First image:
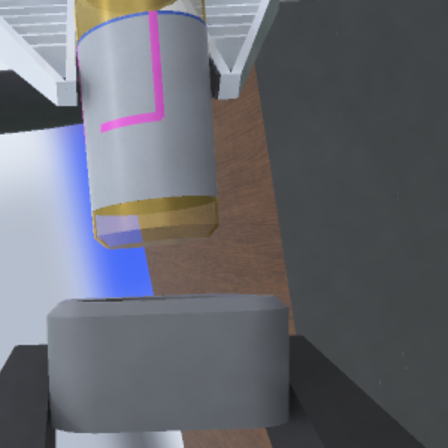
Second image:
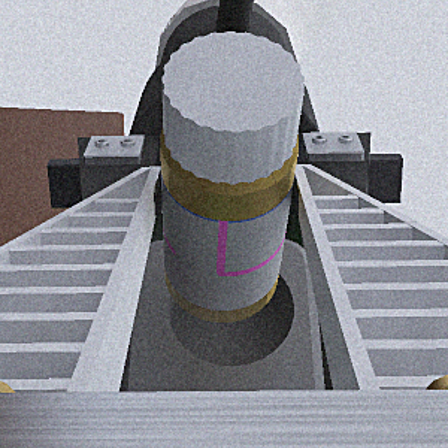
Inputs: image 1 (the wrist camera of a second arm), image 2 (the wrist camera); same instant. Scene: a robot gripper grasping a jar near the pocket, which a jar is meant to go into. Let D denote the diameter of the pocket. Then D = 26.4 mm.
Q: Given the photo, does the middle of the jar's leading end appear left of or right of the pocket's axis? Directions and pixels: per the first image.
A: right

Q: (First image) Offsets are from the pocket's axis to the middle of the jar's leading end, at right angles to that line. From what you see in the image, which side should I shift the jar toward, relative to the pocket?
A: The left

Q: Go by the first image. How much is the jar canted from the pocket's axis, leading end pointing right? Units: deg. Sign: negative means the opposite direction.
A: 3

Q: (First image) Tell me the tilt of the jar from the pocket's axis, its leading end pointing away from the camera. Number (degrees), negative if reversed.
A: 1
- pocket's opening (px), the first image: (146, 298)
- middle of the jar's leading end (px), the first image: (156, 243)
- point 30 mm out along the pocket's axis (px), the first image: (142, 133)
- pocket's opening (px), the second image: (231, 307)
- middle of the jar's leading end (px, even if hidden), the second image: (221, 276)
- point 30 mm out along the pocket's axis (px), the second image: (229, 225)
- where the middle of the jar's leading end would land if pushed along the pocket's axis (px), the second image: (222, 302)
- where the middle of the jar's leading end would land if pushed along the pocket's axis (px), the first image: (157, 298)

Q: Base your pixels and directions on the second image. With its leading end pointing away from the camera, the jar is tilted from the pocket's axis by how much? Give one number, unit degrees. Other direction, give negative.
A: 0
